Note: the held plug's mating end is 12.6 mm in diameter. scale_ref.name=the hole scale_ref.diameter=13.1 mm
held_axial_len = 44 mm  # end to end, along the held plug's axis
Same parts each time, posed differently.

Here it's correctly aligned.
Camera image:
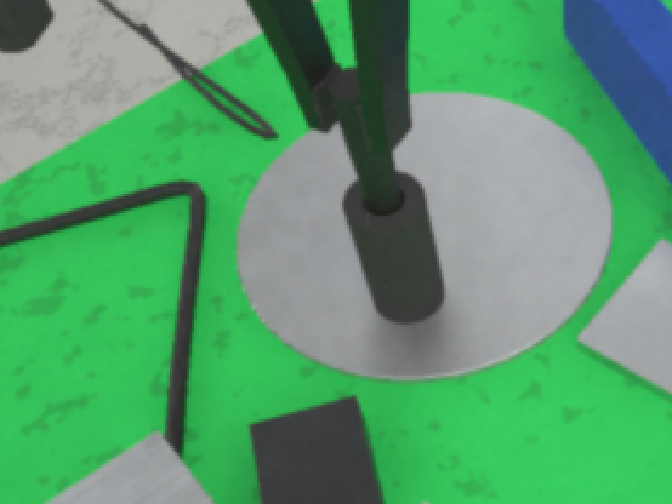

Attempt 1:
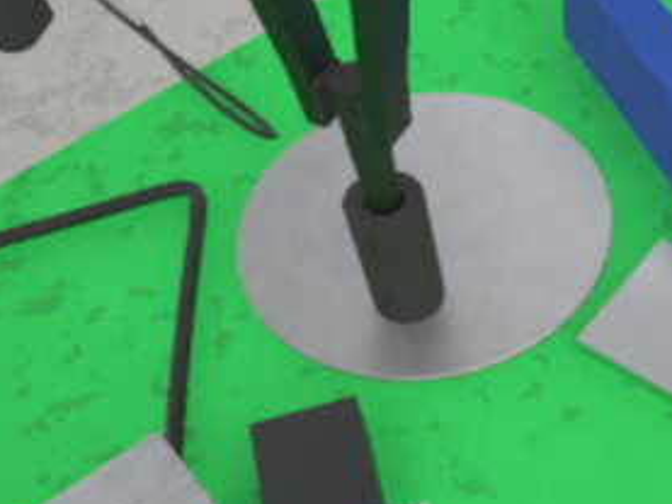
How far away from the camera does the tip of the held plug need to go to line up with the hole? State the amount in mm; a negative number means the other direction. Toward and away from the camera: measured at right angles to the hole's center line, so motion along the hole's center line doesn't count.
0

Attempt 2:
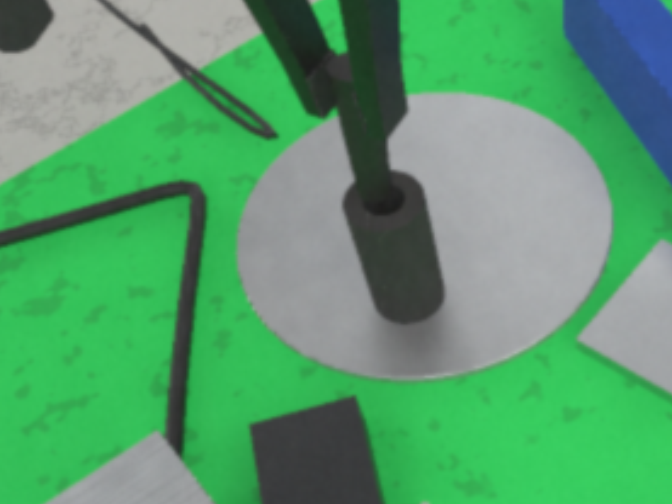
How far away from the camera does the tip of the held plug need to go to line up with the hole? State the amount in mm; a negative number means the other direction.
-4

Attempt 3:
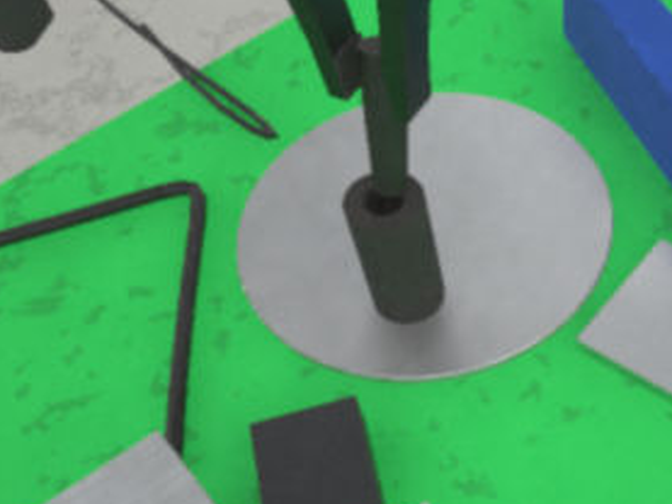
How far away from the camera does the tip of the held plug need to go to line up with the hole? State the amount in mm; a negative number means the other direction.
-2

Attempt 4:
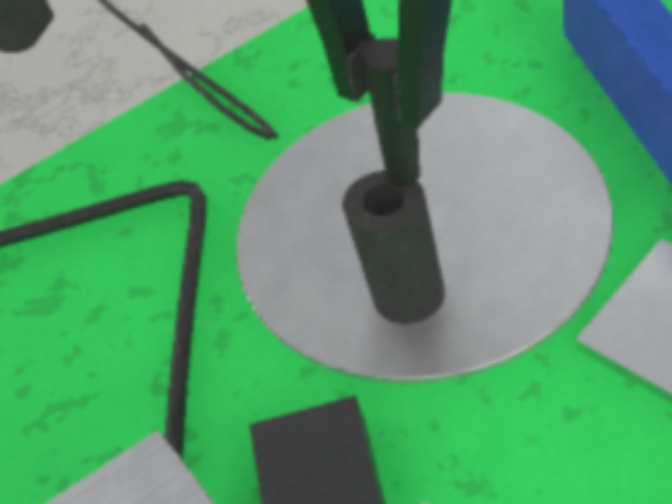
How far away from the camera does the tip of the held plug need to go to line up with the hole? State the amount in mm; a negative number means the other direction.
-7

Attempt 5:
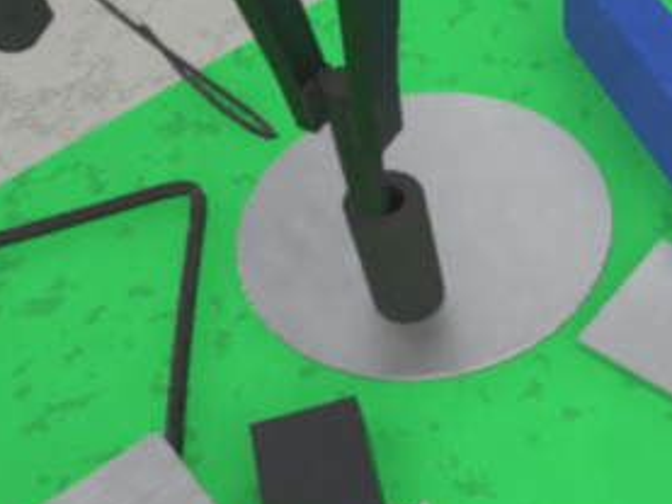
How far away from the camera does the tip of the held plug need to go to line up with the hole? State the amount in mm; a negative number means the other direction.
5
